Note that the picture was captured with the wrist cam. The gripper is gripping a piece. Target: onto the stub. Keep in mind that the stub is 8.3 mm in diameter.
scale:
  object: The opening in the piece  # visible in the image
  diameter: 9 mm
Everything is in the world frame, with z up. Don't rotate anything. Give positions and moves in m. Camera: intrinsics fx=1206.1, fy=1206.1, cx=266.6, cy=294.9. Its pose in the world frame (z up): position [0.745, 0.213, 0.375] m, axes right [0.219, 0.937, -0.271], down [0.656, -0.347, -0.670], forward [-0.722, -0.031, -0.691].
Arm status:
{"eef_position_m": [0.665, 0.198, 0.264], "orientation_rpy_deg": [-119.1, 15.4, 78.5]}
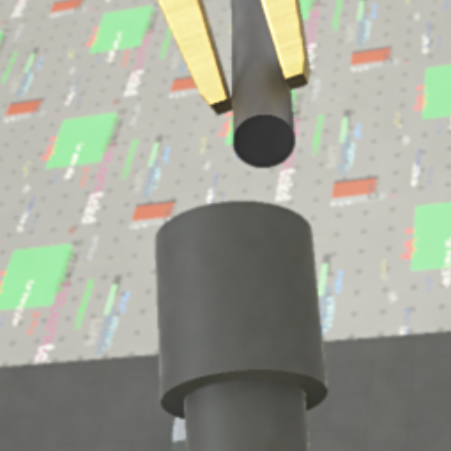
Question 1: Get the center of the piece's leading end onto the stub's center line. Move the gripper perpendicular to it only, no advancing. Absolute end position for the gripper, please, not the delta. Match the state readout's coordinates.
[0.666, 0.203, 0.267]

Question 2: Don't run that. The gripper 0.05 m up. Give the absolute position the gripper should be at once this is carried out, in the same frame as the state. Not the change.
[0.665, 0.198, 0.314]
